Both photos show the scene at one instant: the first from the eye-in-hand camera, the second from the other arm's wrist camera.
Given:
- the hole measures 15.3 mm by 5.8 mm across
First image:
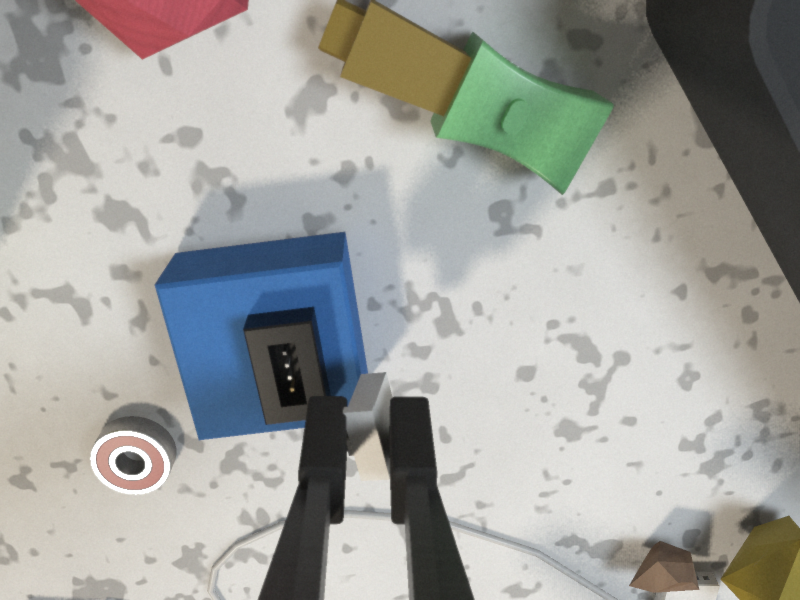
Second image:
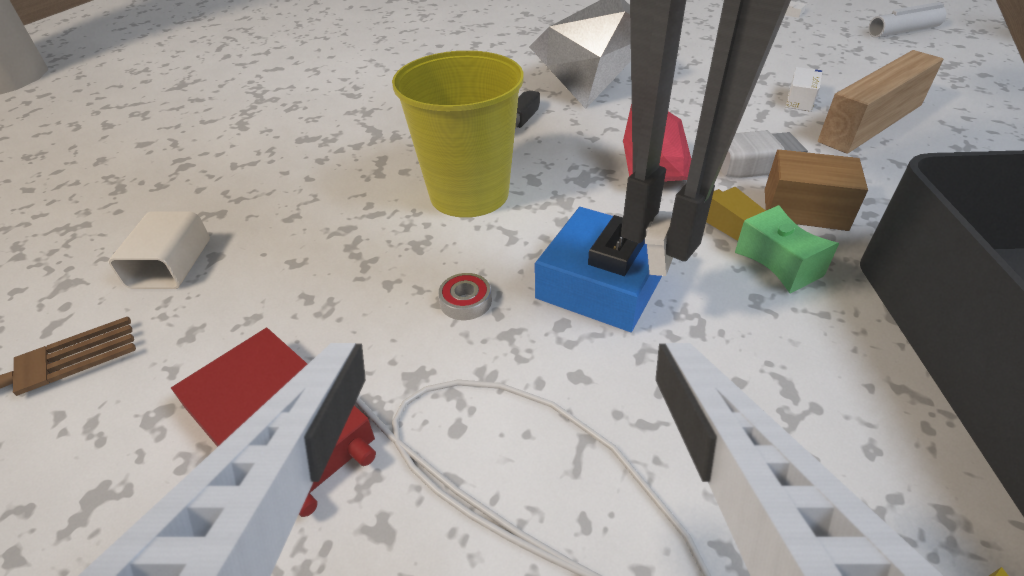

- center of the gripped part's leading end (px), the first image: [381, 402]
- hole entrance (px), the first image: [287, 375]
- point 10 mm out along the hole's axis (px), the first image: [282, 401]
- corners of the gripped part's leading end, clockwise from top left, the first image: [361, 373], [386, 371], [401, 430], [376, 431]
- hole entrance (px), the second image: [620, 236]
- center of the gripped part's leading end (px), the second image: [663, 262]
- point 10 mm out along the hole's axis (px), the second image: [622, 214]
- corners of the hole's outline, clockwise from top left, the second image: [620, 223], [634, 227], [619, 250], [604, 246]
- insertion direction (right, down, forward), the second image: [0.03, 0.72, 0.69]
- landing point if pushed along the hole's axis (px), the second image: [662, 265]
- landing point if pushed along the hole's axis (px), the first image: [381, 398]
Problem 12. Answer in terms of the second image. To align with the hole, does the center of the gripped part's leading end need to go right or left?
left
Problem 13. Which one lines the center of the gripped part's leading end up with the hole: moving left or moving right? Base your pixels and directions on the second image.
left
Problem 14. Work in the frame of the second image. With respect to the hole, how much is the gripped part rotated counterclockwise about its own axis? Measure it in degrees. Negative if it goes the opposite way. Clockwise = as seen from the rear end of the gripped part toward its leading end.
5
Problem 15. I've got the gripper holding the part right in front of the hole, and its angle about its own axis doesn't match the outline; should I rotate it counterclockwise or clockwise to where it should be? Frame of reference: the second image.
Rotate it 5° clockwise.
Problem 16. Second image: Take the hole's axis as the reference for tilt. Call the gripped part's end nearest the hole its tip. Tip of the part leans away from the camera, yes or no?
No
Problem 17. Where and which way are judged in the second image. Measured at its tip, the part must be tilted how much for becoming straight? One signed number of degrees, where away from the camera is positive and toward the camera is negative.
+2°
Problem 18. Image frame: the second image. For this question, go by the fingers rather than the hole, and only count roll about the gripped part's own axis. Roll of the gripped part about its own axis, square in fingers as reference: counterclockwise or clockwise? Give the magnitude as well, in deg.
13° counterclockwise
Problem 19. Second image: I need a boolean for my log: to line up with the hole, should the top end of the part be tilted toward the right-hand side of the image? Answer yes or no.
yes
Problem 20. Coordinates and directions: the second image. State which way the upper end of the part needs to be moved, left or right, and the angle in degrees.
Right, 12 degrees
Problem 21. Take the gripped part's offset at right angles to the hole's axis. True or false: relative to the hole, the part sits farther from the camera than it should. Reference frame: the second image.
False
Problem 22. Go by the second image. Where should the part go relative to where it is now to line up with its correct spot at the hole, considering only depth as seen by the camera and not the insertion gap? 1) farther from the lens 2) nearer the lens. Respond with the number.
1
